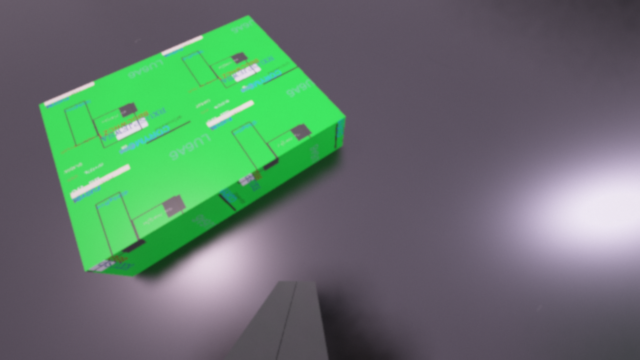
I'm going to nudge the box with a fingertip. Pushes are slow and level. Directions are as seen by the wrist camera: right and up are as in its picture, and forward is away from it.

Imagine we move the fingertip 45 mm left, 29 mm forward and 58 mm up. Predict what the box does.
It slides along with almost no turn.

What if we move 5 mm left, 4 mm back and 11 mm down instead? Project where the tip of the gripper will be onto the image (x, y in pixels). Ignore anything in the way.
(281, 325)
